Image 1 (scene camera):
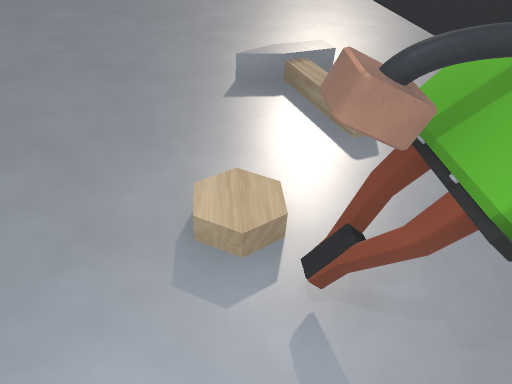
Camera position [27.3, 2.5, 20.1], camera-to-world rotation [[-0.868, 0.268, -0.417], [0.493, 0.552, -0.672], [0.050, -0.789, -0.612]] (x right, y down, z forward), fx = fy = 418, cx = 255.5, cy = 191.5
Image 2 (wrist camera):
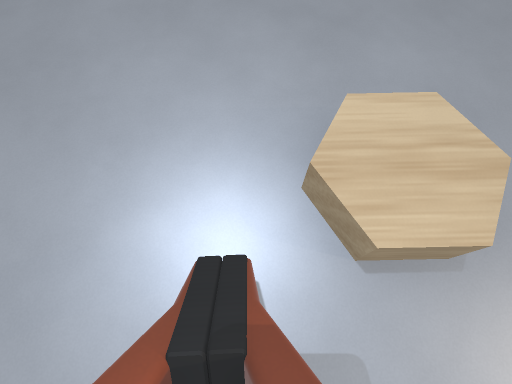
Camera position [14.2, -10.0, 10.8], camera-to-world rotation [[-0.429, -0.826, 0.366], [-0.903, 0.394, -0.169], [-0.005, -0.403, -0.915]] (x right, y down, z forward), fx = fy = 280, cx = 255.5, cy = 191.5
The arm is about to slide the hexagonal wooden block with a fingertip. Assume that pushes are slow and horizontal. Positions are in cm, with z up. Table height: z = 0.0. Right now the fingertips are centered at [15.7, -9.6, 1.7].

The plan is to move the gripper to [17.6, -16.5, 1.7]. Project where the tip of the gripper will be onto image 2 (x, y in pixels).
[371, 149]

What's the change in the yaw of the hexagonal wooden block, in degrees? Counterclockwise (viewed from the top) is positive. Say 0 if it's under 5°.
-21

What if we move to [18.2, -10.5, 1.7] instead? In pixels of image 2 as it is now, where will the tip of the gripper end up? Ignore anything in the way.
[221, 197]

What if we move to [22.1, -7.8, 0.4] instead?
[131, 159]
